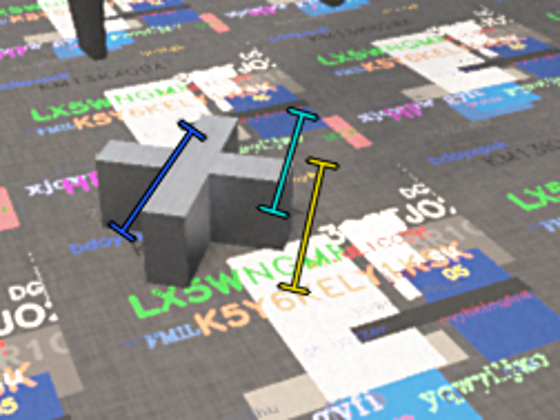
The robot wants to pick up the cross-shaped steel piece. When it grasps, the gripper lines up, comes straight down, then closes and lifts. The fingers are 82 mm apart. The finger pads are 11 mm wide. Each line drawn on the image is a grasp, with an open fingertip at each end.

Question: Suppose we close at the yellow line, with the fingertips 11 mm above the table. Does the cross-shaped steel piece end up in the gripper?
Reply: No
